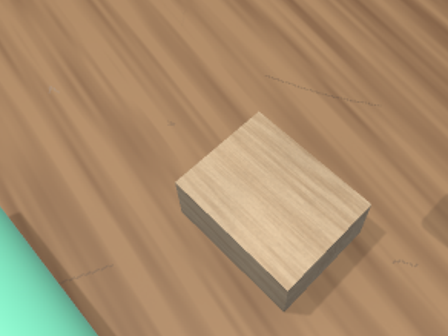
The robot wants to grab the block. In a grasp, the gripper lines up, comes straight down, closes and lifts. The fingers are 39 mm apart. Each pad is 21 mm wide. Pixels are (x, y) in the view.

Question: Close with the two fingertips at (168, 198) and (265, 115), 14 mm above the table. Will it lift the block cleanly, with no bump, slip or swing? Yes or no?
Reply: Yes
